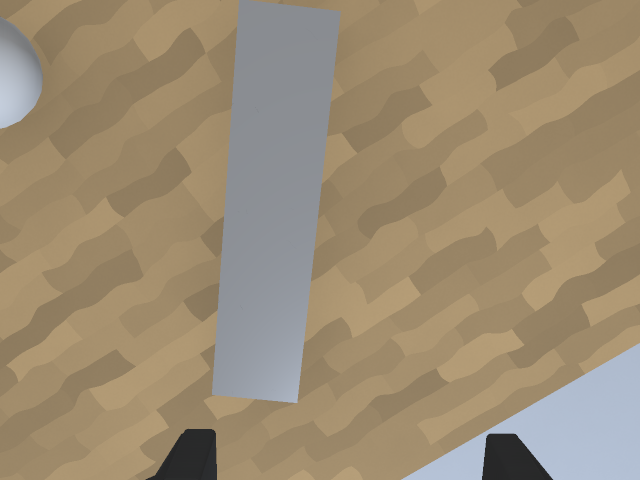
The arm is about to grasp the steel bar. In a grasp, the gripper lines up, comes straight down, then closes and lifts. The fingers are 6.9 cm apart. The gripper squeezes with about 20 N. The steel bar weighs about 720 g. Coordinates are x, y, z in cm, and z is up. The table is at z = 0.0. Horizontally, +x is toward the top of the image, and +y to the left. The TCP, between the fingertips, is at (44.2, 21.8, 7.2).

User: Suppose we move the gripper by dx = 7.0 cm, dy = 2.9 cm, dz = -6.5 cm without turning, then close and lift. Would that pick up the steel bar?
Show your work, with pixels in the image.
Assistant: Open fingertips: (160, 167) and (358, 170)
Their height above the table: 0.7 cm
Way in: clear.
The fingers overlap it by 1.6 cm from their tips.
Width at the pads: 3.0 cm
Once gripped, the pads press on it head-on.
Weight: about 720 g
Center of mass: (273, 212), 1.5 cm horizontally from the middle of where it's gripped
The pads can hold that.
Answer: Yes.
